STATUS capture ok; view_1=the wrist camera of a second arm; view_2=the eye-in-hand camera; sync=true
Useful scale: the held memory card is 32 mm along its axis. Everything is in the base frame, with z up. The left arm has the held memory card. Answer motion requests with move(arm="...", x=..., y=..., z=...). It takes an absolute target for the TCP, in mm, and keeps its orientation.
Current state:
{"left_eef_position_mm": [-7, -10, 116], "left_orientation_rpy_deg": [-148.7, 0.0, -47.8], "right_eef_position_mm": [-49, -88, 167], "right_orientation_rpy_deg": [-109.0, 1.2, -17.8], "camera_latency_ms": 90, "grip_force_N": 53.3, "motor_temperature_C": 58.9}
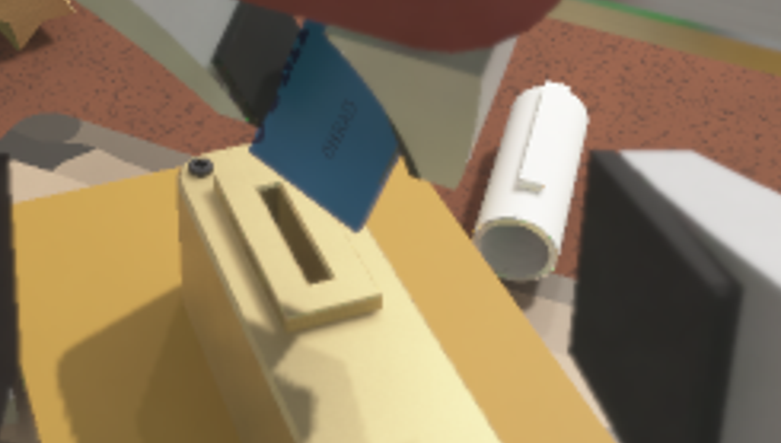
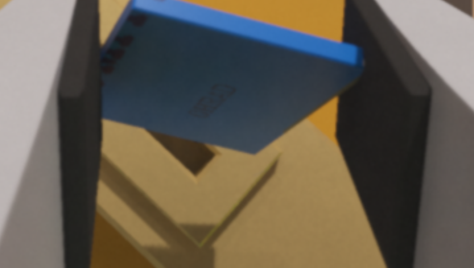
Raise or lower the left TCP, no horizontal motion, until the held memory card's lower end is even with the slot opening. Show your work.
Now at [-7, -10, 116]
Move by [0, 0, -14]
x: -7 + 0 = -7
y: -10 + 0 = -10
z: 116 - 14 = 102
=> move(arm="left", x=-7, y=-10, z=102)

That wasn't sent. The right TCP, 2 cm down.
move(arm="right", x=-49, y=-88, z=147)

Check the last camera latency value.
90 ms
